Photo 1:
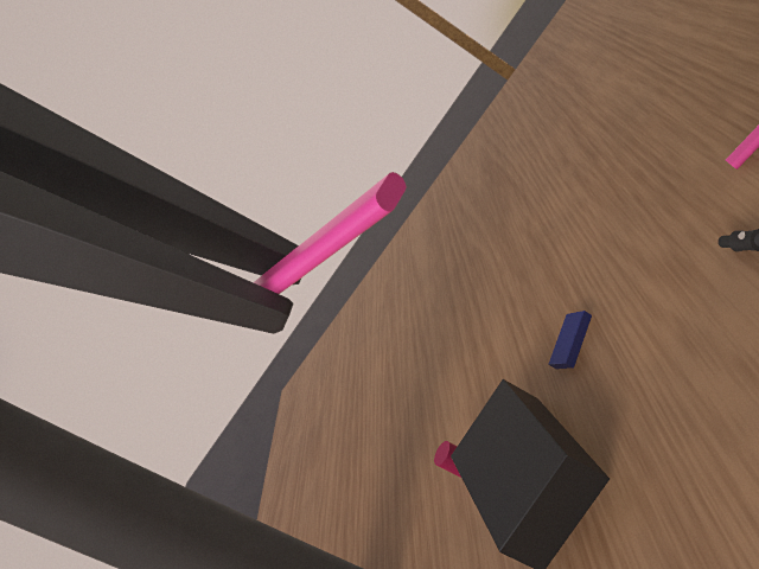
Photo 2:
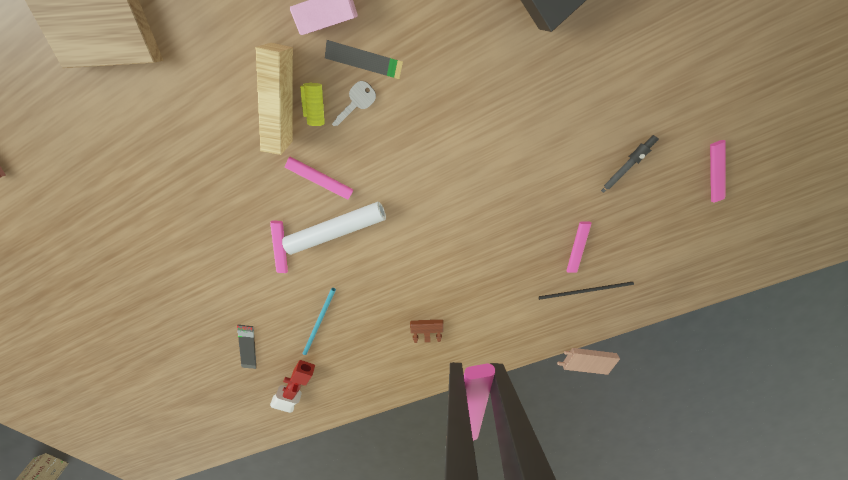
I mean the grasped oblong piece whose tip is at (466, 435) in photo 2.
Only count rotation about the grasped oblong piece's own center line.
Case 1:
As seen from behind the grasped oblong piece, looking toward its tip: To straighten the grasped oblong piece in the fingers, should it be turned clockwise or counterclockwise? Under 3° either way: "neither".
Clockwise
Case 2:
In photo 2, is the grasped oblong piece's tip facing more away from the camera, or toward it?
Away
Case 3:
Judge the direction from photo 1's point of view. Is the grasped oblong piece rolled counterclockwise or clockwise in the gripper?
Clockwise
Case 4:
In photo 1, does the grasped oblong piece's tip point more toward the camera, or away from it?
Toward
